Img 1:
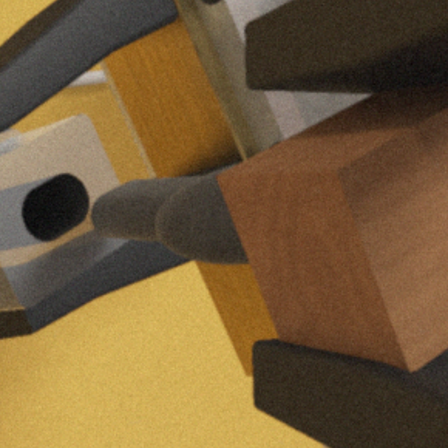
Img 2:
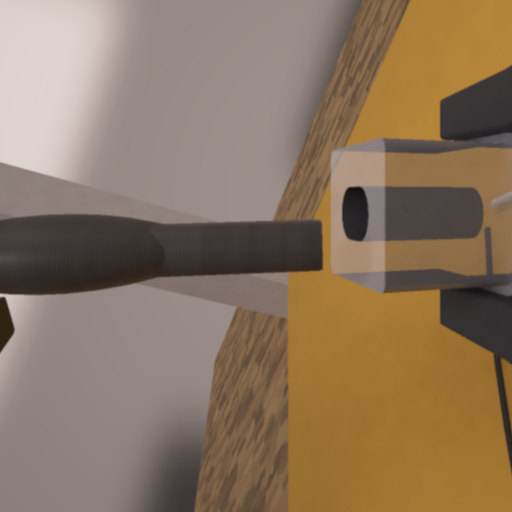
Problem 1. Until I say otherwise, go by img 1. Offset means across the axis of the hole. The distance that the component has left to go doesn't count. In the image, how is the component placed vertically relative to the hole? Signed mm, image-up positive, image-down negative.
-2 mm
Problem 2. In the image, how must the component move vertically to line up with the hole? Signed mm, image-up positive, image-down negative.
+2 mm
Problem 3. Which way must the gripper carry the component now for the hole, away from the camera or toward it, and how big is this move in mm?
Toward the camera, 6 mm.
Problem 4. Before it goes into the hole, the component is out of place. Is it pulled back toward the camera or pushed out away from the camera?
Pushed out
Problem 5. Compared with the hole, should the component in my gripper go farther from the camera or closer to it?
It should go closer to the camera.
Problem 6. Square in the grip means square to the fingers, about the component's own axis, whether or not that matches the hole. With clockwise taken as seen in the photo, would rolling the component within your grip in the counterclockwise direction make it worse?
Yes
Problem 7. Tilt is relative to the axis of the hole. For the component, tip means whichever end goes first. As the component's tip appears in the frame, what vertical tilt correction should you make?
Tip tilted down
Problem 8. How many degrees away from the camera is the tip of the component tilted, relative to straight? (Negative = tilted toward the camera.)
14°
